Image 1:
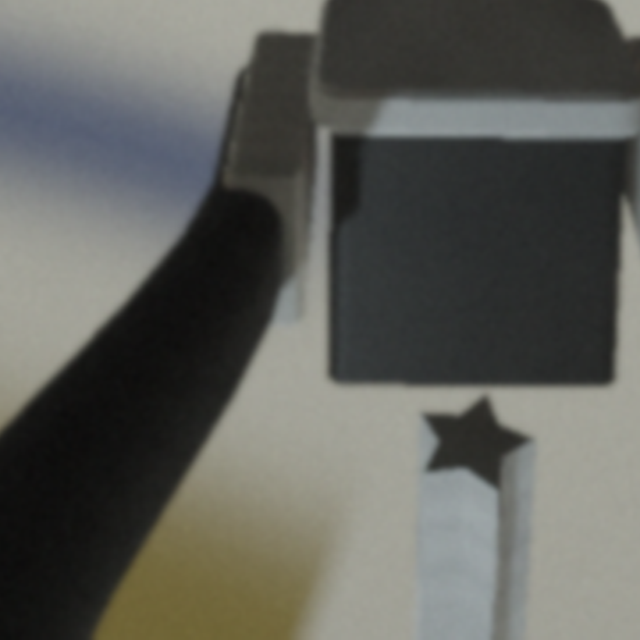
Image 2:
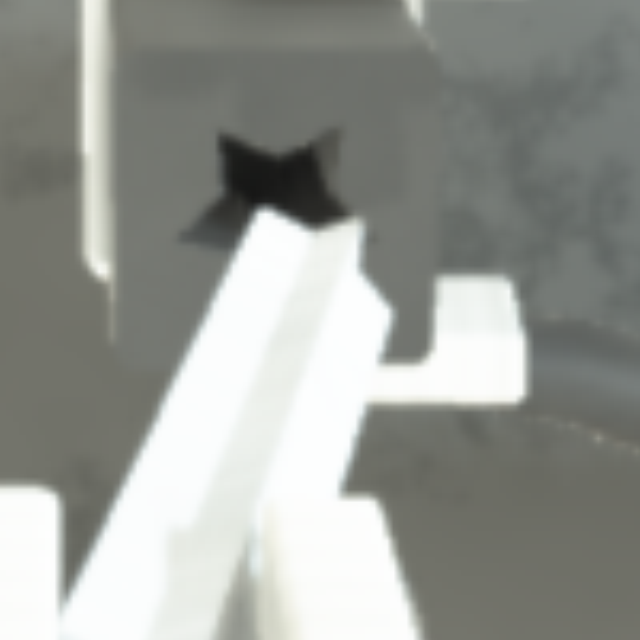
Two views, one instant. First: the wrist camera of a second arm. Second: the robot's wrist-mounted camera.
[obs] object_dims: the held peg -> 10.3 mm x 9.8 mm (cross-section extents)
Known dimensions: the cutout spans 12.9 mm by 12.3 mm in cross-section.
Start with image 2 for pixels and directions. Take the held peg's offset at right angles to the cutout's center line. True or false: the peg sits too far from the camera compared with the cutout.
True
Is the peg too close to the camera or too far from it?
Too far
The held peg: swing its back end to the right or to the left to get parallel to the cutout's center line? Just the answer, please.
right
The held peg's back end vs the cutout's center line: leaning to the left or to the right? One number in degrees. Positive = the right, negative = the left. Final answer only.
-13.4
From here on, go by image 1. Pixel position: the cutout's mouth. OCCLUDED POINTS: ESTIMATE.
(465, 311)
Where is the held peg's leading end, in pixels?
(472, 440)
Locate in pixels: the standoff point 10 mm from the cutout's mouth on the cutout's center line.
(462, 421)
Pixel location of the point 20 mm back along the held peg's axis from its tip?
(466, 606)
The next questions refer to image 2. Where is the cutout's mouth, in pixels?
(276, 211)
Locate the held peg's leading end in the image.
(309, 280)
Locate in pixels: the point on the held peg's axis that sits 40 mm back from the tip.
(193, 569)
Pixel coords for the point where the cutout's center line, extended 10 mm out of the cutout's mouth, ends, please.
(291, 261)
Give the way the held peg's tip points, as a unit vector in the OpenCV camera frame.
[0.21, -0.23, 0.95]
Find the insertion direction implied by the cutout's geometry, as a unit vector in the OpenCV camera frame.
[-0.03, -0.22, 0.98]
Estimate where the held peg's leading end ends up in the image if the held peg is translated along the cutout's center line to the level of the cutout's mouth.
(292, 223)
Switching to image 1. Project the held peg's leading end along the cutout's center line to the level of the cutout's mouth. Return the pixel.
(476, 318)
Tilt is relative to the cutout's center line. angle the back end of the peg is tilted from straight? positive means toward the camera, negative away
-13.8°
